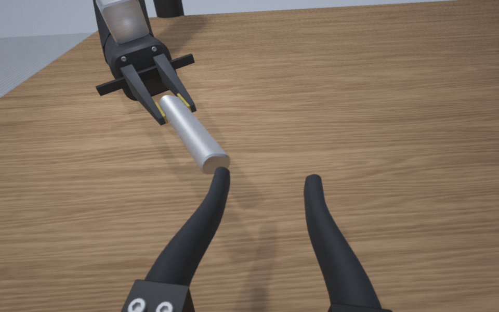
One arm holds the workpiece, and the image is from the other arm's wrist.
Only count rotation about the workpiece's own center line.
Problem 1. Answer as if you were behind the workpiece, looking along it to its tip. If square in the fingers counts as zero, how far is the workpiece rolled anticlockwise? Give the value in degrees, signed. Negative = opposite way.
32
